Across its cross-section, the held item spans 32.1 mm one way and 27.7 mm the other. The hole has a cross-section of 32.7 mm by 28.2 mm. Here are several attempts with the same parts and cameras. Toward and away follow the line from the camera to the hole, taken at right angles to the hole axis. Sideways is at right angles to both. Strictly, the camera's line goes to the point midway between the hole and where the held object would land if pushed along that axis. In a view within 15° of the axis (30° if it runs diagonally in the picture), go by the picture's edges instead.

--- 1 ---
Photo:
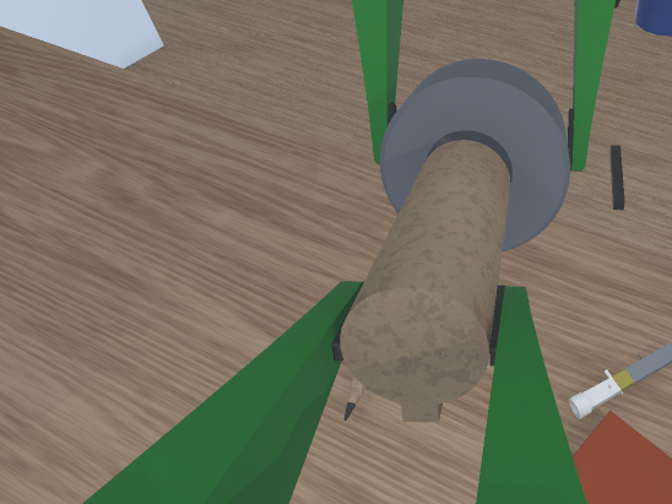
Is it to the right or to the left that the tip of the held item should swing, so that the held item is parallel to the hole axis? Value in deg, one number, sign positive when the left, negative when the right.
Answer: 0
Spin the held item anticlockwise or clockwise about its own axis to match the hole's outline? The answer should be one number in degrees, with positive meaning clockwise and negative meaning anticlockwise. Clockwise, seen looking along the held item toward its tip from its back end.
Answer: 0
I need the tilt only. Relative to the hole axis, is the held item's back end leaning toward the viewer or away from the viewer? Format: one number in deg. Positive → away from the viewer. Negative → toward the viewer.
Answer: 0
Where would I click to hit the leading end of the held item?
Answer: (465, 182)
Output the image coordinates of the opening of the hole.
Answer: (468, 172)

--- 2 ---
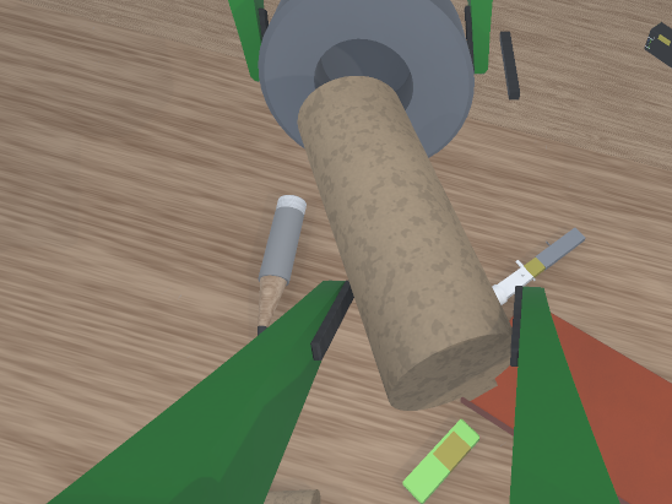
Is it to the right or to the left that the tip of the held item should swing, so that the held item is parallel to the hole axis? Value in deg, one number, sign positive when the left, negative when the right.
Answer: -18
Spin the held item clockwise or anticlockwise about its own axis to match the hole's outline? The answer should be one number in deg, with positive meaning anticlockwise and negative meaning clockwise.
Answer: -22
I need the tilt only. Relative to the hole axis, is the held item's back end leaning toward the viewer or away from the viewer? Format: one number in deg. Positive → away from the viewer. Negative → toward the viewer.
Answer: 11
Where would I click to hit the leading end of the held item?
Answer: (351, 118)
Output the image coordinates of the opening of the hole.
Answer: (364, 85)

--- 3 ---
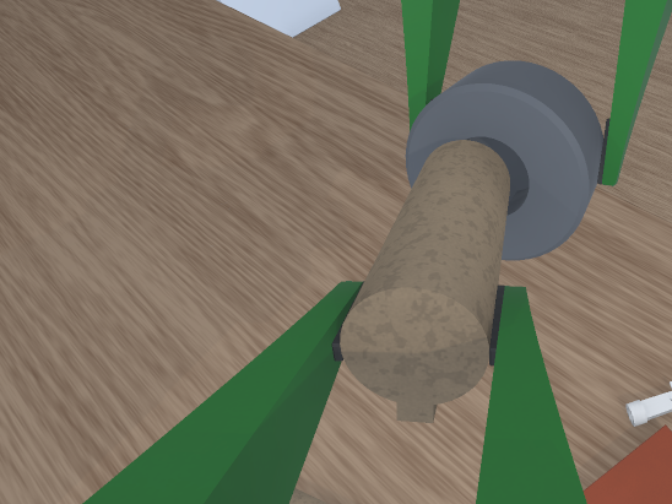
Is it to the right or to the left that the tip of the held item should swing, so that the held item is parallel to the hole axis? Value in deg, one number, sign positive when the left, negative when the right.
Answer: -10
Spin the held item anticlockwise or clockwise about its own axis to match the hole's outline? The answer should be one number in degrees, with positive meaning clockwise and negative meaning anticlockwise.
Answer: -4
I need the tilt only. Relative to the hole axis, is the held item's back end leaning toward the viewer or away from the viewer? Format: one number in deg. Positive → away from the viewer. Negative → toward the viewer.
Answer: -12
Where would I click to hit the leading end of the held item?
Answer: (465, 182)
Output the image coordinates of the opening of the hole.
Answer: (486, 178)

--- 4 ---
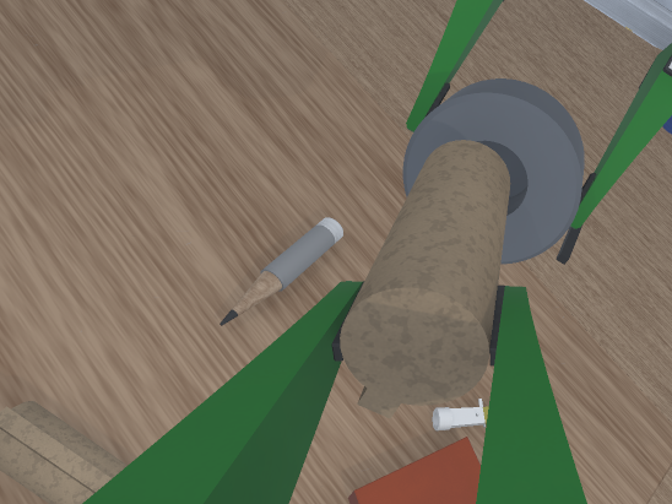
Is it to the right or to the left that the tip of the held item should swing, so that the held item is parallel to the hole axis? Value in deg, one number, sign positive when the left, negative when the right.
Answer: -6
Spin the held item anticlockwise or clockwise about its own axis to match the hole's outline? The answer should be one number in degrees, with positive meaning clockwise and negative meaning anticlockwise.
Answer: -1
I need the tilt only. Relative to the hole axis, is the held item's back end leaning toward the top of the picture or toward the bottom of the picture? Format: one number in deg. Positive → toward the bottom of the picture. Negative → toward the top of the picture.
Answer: 4
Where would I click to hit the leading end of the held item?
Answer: (465, 182)
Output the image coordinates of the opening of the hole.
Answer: (486, 181)

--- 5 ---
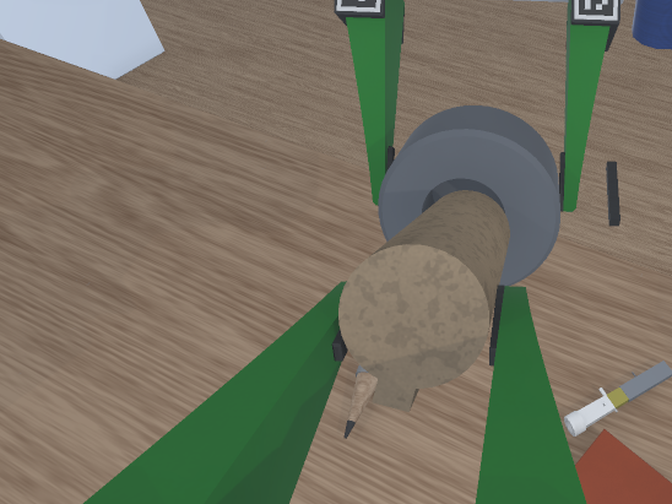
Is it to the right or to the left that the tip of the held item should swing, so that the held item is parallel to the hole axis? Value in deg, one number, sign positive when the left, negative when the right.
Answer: 4
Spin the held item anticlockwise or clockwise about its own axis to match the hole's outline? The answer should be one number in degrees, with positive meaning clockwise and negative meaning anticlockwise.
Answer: -14
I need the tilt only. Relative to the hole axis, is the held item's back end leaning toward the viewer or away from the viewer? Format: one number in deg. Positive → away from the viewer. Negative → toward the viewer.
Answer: -16
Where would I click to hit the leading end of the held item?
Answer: (466, 233)
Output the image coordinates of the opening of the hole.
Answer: (463, 217)

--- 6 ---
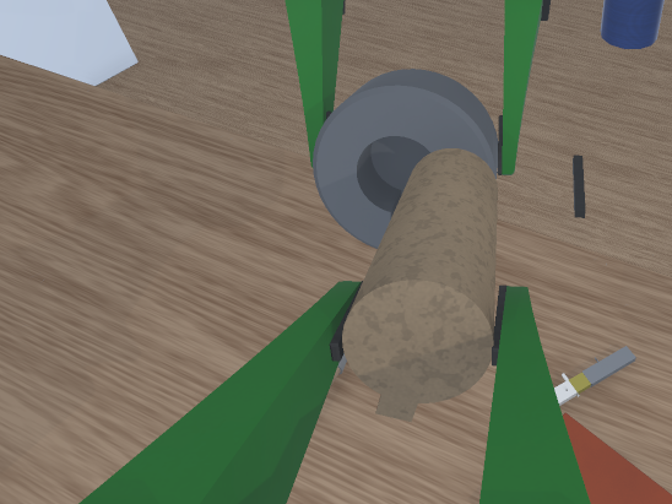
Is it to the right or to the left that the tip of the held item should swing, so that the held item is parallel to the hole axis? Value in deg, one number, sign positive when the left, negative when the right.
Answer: -1
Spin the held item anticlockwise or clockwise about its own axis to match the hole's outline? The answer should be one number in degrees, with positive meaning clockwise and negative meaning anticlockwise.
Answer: -18
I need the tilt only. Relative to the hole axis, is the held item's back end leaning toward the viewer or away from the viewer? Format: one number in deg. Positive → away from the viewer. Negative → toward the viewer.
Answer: -2
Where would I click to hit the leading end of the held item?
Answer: (453, 190)
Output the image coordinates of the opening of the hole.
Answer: (398, 176)

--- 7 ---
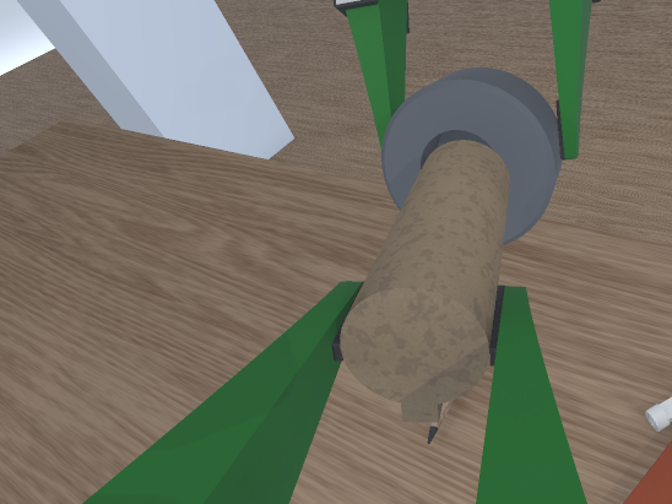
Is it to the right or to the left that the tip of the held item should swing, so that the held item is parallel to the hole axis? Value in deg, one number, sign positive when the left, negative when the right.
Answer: -8
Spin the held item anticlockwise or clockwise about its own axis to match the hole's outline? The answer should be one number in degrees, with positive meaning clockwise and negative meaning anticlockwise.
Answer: -11
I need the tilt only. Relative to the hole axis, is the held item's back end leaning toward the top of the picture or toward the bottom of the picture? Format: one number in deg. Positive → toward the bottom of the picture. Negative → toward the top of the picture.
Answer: 4
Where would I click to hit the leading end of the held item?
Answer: (465, 182)
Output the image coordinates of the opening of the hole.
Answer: (459, 169)
